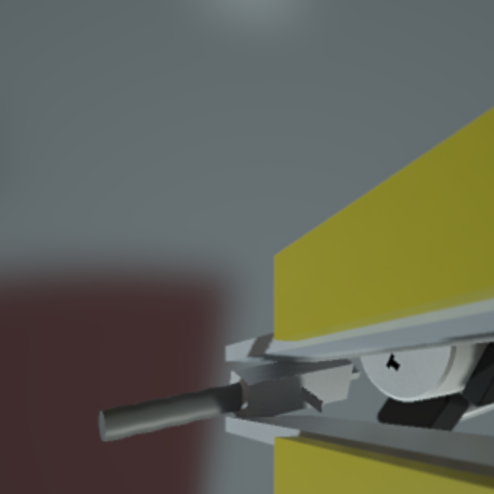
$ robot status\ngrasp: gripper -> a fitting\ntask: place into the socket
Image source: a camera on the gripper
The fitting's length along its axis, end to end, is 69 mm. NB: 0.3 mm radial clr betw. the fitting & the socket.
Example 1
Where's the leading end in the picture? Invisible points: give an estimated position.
(356, 371)
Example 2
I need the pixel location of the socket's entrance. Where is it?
(393, 363)
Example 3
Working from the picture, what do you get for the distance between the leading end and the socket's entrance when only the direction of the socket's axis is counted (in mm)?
15.3 mm
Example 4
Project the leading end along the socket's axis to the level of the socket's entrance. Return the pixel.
(396, 365)
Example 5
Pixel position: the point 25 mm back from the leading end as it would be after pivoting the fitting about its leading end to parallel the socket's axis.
(281, 382)
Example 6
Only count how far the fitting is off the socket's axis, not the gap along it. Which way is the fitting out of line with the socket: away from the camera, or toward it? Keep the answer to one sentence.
It is out of line toward the camera.
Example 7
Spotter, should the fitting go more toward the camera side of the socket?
No
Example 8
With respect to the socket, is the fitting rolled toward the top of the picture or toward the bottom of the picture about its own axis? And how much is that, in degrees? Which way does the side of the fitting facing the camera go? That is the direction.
Hard to tell from this view: somewhere between 31° up and 3° down. I'd look again from closer, or from another side.
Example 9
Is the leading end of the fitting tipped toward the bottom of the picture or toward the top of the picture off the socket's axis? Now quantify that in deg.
up, 3°
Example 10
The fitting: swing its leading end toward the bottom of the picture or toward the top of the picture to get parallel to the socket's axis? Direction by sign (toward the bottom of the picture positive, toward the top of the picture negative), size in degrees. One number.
3
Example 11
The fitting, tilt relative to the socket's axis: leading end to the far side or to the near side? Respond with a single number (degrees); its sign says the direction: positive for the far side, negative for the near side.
-2
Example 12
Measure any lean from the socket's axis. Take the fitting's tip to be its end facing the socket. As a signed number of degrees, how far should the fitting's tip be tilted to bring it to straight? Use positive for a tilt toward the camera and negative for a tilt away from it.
-2°
